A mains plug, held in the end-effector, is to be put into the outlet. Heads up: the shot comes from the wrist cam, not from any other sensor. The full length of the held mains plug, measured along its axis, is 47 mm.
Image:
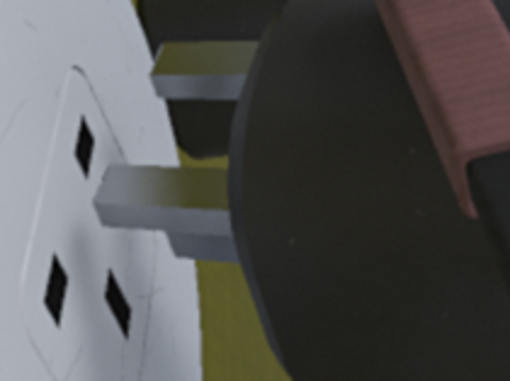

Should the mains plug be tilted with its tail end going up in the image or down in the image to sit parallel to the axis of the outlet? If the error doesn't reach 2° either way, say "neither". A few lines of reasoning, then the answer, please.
Leading end at (152, 184)
30 mm back along its center line: (400, 196)
If it were straight, that would be at (401, 155)
The difference has a component of 41.2 px down in the image
At about 8.86 px/mm, that's 41.2 / 8.86 = 4.7 mm
Its tail end leans asin(4.7 / 30) = 9° that way, so its leading end points up in the image
So: up
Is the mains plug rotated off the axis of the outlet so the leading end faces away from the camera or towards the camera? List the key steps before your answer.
If it were straight, the mains plug would be seen about 73° from end-on
It's seen about 67° from end-on
Its tail end leans 73 - 67 = 6° towards the camera, so its leading end points away from the camera
So: away
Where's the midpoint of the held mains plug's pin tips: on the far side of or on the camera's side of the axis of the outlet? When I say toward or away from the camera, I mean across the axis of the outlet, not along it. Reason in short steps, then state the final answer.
Leading end at (152, 184), outlet at (98, 266)
Gap along the axis ≈ 5.7 mm
Pushed straight in, it lands at (109, 189)
Its miss has a component of 20.8 px away from the camera
Scale that way ≈ 2.69 px/mm
Offset = 20.8 / 2.69 = 7.7 mm
So: far side
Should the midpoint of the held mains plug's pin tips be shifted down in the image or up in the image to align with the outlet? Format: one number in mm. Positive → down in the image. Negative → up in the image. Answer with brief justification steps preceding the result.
Leading end at (152, 184), outlet at (98, 266)
Gap along the axis ≈ 5.7 mm
Pushed straight in, it lands at (109, 189)
Its miss has a component of 75.0 px up in the image
Scale that way ≈ 8.13 px/mm
Offset = 75.0 / 8.13 = 9.2 mm
So: 9.2
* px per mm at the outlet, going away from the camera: 2.8
